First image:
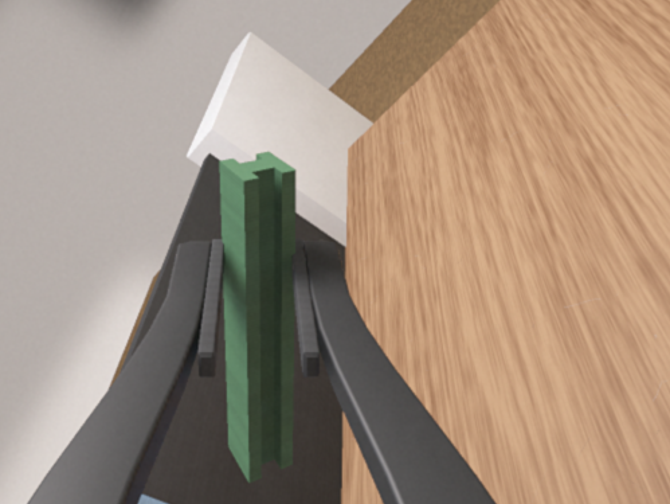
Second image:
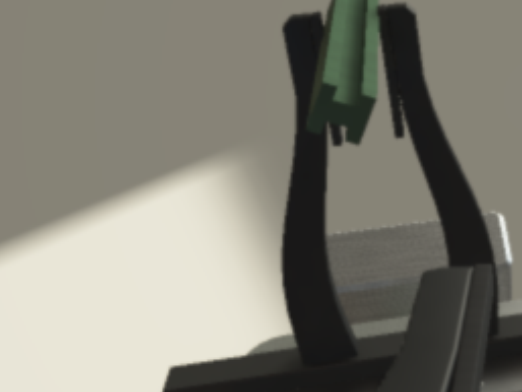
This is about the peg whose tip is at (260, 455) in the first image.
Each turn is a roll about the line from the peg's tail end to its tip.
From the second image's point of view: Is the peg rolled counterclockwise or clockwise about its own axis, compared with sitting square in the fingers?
clockwise
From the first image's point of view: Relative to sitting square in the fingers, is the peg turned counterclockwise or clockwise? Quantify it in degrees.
27° counterclockwise
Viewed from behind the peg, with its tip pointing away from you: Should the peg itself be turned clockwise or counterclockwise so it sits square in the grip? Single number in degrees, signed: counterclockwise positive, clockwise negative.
-27
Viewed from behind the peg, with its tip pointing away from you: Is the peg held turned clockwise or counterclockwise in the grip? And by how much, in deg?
27° counterclockwise
